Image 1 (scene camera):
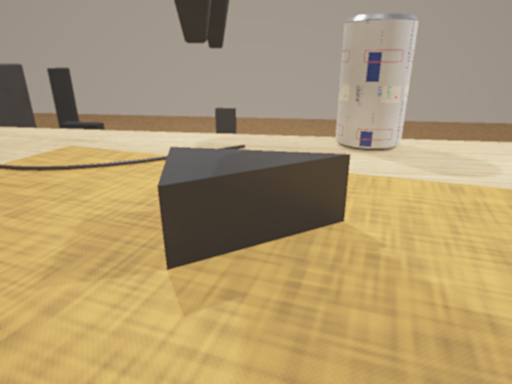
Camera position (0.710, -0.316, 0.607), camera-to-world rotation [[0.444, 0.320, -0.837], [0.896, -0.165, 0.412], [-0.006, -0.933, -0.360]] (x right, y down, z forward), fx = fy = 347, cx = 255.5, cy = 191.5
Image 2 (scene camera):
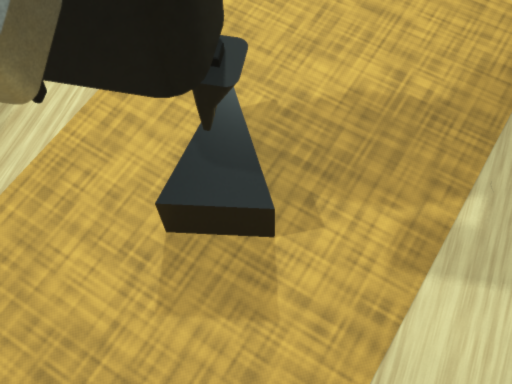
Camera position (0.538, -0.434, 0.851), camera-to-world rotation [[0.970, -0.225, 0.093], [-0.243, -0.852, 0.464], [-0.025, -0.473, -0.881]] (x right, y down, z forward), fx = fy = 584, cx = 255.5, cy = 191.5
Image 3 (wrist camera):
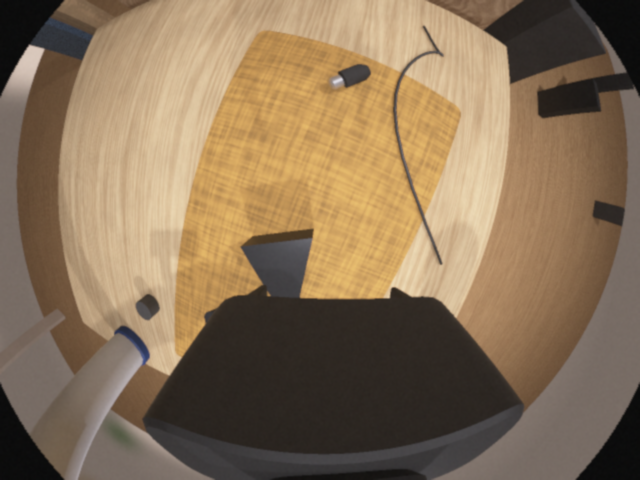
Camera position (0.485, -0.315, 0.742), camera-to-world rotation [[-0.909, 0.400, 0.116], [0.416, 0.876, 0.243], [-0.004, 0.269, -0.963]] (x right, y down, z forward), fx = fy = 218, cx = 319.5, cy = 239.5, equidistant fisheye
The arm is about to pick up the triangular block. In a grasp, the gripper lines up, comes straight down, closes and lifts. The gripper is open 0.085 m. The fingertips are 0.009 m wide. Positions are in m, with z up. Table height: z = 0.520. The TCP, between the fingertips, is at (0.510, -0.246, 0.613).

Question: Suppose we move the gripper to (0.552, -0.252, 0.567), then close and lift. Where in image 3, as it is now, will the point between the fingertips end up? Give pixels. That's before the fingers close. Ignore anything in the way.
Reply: (281, 279)

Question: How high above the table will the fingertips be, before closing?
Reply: 0.047 m

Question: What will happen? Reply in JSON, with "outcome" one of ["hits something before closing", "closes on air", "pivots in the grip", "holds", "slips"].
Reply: {"outcome": "closes on air"}

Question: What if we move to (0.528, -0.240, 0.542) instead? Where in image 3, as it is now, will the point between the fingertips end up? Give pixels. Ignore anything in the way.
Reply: (313, 269)

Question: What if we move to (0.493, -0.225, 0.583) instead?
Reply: (356, 287)
